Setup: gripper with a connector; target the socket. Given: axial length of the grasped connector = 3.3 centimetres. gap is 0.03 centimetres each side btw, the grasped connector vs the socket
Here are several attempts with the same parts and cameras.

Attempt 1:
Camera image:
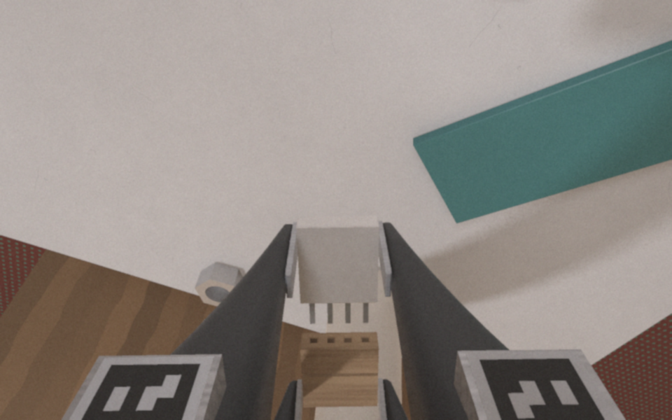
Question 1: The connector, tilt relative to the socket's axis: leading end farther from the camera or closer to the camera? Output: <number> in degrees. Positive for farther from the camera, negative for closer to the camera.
0

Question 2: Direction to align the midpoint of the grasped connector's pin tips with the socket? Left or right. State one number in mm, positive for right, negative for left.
0.0

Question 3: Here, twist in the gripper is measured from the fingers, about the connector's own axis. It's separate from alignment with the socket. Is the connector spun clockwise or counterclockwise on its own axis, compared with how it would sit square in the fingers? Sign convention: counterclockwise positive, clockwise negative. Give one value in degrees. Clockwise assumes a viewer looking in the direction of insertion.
0

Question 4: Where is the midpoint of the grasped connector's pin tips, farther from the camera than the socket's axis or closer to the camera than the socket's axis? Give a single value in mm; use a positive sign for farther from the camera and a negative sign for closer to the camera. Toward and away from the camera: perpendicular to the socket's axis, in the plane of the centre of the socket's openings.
0.0
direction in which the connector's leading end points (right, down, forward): [0.01, 0.90, 0.43]

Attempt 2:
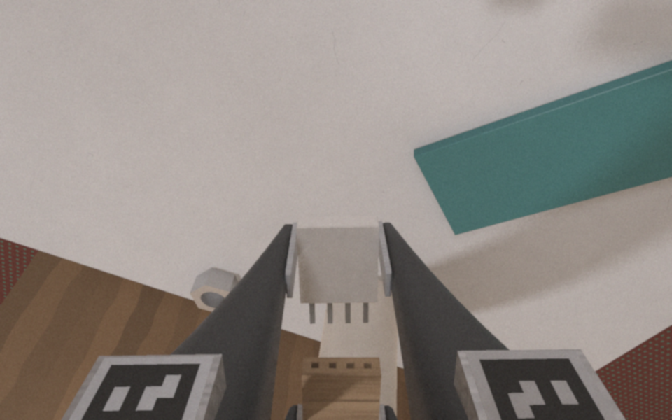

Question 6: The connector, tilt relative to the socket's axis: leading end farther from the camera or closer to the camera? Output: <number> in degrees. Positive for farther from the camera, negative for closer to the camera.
0

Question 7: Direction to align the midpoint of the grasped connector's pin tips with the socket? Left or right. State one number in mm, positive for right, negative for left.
+0.8

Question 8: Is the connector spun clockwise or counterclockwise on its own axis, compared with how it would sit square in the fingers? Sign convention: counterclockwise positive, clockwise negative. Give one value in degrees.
0

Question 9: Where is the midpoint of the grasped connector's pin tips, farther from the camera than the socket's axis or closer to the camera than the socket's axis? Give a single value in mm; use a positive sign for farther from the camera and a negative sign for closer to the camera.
+4.8
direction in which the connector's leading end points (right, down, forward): [0.01, 0.90, 0.43]

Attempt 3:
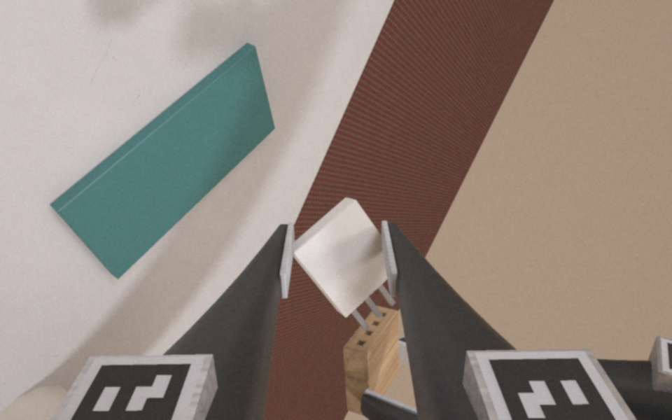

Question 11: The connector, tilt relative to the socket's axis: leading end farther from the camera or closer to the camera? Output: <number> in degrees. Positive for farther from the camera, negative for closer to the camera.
+3

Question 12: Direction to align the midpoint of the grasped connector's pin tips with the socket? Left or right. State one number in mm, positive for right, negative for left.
-4.3

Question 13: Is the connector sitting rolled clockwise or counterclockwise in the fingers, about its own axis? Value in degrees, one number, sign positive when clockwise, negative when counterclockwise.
-27

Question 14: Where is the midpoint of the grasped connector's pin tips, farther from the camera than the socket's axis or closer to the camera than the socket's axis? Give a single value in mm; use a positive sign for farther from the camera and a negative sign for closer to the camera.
-1.6
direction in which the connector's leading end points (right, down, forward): [0.56, 0.76, 0.33]

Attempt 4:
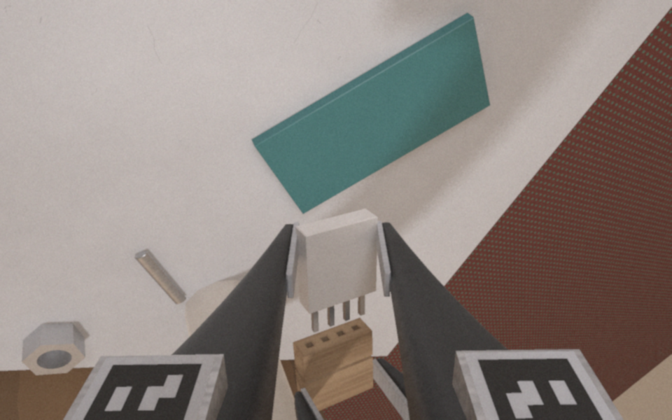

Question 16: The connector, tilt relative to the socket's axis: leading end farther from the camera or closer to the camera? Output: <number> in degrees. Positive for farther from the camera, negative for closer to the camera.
0

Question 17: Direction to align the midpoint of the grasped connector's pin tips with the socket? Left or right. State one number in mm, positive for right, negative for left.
-1.9

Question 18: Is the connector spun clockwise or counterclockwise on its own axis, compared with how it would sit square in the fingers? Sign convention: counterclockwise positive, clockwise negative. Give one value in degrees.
+29

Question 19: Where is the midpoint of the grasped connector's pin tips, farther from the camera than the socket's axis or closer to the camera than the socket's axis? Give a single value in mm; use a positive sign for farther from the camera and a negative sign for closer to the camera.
-0.7
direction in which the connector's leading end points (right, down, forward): [0.01, 0.90, 0.43]

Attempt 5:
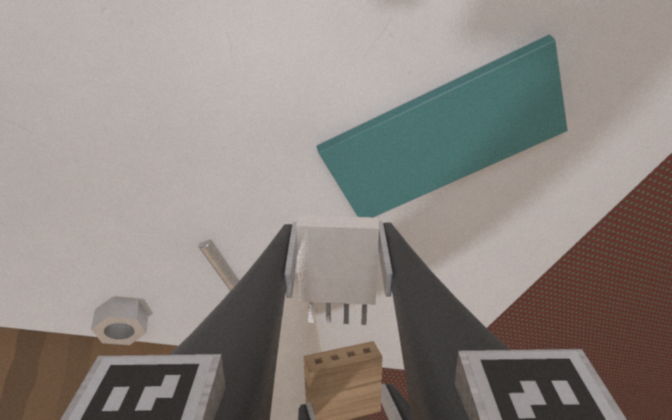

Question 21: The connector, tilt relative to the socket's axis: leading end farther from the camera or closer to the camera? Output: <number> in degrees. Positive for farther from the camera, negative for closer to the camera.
0

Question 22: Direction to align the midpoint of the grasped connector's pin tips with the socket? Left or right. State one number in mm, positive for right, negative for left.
+1.5

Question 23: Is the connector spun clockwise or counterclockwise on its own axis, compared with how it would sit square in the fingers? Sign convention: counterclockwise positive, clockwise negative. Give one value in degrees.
-4

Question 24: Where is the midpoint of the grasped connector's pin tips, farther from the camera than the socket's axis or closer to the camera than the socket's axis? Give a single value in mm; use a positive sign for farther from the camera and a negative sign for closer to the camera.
-0.9
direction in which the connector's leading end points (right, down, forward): [0.00, 0.90, 0.43]

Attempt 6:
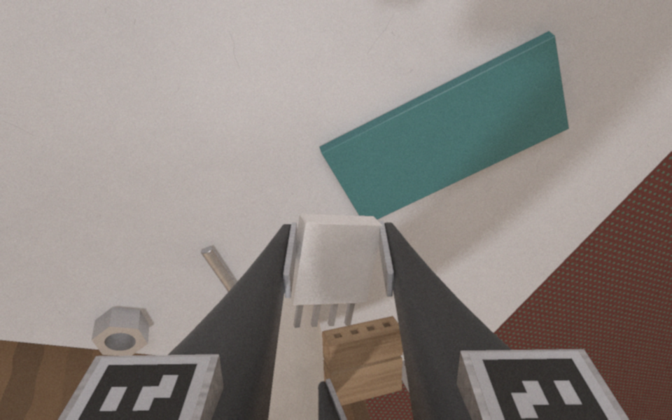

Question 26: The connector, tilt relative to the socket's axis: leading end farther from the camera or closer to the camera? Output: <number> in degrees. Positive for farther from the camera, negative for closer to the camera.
-3

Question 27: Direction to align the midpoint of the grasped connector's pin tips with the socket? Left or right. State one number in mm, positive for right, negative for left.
+11.5

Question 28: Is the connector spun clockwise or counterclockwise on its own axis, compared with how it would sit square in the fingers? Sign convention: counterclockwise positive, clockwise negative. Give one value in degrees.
+19

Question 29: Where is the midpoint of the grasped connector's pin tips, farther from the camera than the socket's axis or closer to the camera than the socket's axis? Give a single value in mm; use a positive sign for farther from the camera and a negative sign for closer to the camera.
-3.2
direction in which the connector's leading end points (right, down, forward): [-0.16, 0.93, 0.34]

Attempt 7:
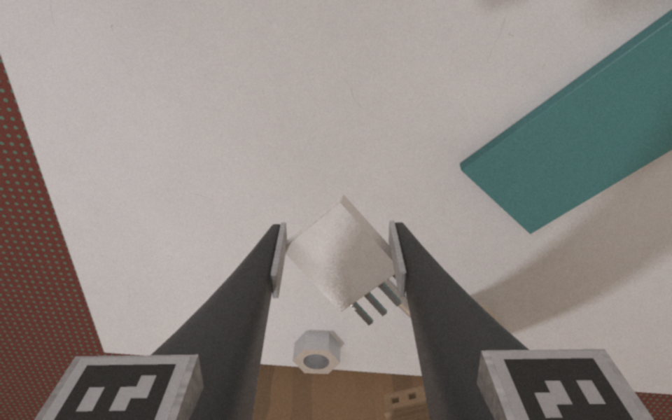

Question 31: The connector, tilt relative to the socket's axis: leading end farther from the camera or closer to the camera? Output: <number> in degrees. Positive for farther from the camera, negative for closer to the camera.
-9

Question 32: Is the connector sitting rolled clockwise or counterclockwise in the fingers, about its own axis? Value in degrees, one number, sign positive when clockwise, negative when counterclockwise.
+14

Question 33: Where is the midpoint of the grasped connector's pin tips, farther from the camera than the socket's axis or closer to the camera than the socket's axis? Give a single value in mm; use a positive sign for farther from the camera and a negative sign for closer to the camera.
+0.2
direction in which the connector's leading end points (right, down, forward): [0.66, 0.73, 0.14]

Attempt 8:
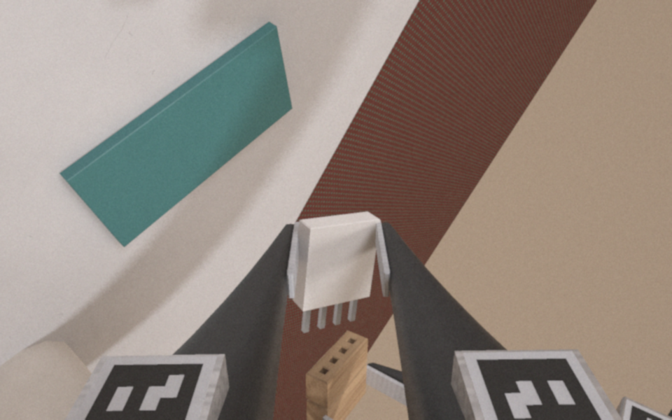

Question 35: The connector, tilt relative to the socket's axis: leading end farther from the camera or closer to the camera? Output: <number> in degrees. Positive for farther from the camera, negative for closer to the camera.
-6

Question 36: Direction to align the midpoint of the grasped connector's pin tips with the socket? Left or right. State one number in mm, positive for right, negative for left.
+2.8

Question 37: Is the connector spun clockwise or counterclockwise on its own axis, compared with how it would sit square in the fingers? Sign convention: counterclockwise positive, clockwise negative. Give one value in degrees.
+31

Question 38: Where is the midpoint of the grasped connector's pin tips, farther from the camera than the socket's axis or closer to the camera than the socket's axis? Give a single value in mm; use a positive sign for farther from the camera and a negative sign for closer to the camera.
-0.5
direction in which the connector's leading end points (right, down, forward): [-0.10, 0.93, 0.35]
